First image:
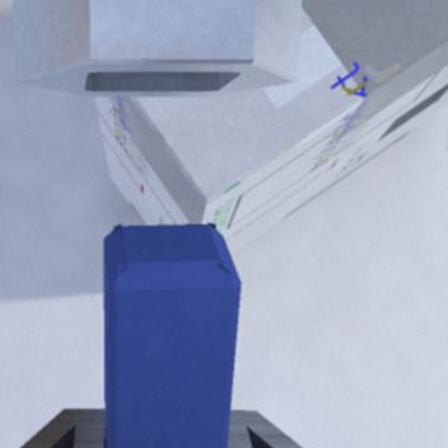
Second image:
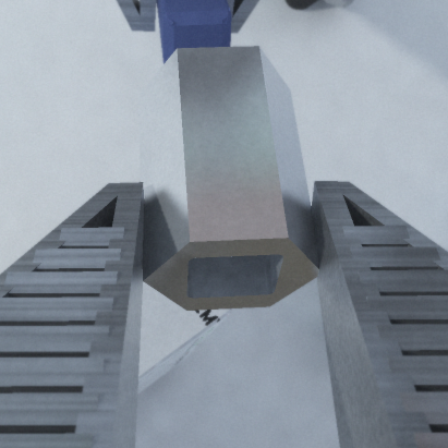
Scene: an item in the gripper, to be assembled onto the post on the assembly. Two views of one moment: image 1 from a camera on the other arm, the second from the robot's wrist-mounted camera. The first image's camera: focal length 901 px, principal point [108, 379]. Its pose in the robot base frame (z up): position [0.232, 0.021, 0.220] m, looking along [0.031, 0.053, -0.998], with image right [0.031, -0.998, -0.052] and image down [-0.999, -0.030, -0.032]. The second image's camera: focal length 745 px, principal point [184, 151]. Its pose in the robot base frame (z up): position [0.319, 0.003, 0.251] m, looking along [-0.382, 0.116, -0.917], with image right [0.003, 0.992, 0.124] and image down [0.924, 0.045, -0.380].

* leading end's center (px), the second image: [214, 91]
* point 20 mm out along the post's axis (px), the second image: [208, 100]

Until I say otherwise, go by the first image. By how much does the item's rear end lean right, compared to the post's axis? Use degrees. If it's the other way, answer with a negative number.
-1

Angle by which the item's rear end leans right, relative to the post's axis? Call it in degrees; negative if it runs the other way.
-1
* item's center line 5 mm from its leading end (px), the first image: [158, 24]
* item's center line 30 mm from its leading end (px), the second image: [230, 249]
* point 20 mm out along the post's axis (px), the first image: [177, 30]
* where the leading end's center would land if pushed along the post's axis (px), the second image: [205, 52]
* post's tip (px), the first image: [169, 242]

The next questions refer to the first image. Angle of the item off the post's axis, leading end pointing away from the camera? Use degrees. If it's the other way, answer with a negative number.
-22
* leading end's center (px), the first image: [158, 82]

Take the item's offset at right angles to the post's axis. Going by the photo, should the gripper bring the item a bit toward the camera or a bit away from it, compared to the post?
A bit toward the camera, 0.9 mm.
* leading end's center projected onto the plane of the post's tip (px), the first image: [154, 238]
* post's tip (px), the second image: [198, 47]
